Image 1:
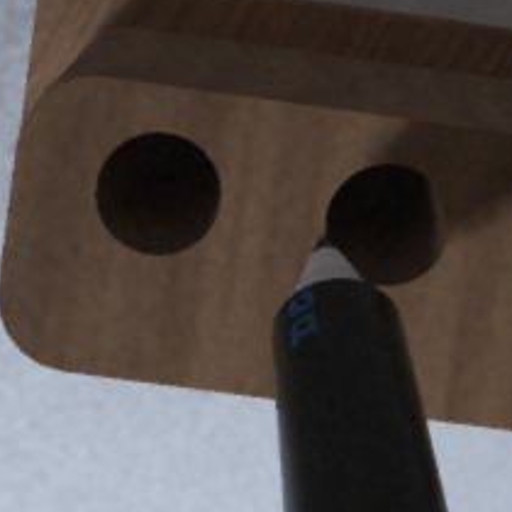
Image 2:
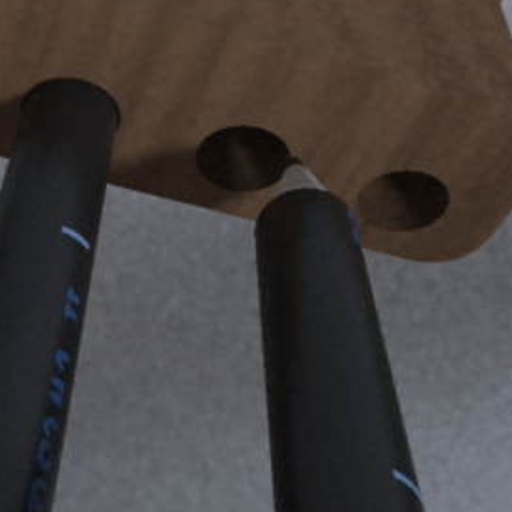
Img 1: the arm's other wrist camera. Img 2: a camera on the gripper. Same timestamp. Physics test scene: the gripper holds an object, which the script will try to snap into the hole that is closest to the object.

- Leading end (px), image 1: (323, 242)
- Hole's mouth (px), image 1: (387, 225)
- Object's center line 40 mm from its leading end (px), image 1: (361, 488)
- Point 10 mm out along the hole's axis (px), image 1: (398, 250)
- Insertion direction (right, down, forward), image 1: [-0.02, -0.08, 1.00]
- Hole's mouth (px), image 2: (243, 159)
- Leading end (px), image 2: (294, 160)
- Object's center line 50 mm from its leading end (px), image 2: (334, 419)
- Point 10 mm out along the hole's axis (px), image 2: (242, 210)
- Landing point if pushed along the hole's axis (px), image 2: (294, 159)
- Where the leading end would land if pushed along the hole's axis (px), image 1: (322, 241)
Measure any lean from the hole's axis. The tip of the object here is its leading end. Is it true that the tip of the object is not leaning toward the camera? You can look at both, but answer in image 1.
No
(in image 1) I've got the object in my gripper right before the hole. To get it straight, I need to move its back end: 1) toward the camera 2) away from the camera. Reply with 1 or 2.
1
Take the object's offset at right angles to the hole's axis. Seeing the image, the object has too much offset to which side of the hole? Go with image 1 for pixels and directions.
The left
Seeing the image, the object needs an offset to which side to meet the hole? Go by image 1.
The right
